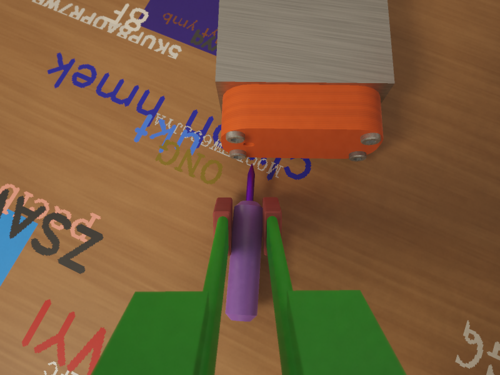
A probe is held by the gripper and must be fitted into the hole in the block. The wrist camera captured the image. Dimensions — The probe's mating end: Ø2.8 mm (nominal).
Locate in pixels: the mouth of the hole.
(248,144)
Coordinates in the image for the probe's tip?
(252,163)
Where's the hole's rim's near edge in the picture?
(248,142)
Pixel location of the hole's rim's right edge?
(254,144)
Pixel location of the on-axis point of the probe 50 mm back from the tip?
(241,305)
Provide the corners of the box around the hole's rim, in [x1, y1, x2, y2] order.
[243, 142, 254, 146]
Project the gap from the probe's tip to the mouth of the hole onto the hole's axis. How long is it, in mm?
5.3 mm
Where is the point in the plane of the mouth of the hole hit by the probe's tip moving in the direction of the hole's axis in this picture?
(252,150)
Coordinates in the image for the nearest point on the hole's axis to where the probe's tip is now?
(248,158)
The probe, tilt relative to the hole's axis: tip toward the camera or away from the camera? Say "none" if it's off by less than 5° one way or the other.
none
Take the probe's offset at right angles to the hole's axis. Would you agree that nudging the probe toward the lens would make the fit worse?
No
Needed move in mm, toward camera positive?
5.7 mm
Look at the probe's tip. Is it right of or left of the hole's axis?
right
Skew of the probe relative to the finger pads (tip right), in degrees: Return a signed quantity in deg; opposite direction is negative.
+4
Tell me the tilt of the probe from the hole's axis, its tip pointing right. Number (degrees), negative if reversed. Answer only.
+3
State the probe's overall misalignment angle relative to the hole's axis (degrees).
3°
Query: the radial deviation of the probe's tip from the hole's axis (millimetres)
5.9 mm
